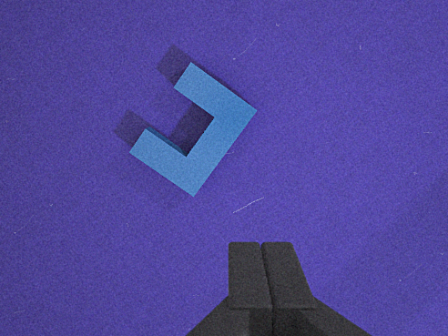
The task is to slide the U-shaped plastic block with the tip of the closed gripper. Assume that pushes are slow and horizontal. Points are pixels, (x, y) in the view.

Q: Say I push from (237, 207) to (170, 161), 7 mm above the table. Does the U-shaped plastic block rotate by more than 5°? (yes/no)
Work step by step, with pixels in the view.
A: In the view, it goes mostly left.
The center of mass is at (197, 133).
The push's line passes below the center of mass.
Pushing left, below the center of mass, turns it clockwise.
Answer: yes
